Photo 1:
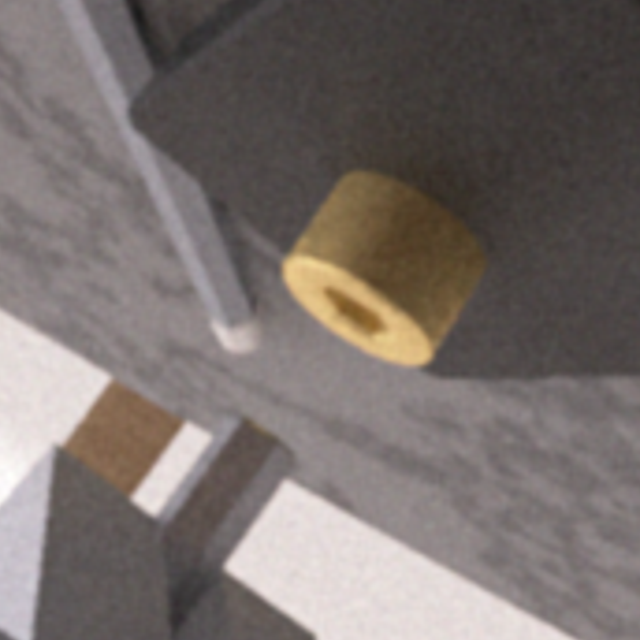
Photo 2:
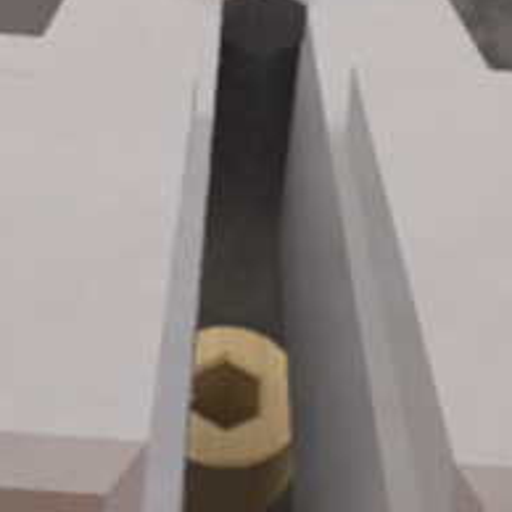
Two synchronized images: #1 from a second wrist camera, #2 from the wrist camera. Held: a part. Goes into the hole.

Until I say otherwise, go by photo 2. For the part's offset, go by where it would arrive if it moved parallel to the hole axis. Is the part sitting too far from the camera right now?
Yes

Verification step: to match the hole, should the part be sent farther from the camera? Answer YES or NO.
NO

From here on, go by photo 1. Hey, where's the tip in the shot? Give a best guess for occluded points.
(264, 435)

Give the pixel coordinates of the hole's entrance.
(353, 315)

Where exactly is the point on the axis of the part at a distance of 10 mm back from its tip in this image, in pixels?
(198, 528)

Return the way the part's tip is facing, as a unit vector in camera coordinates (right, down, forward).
[0.59, -0.76, 0.26]

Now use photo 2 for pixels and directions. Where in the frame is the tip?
(234, 291)

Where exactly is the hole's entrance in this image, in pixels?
(226, 391)

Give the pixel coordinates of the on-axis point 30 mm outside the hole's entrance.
(246, 186)

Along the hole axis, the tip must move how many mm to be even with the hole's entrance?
13 mm

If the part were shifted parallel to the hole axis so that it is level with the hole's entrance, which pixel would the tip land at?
(226, 374)

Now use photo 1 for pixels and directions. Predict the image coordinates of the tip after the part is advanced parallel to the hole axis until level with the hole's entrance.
(345, 317)

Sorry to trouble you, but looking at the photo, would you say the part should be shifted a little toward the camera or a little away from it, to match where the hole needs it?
toward

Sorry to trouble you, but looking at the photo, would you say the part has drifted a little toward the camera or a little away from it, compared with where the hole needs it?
away
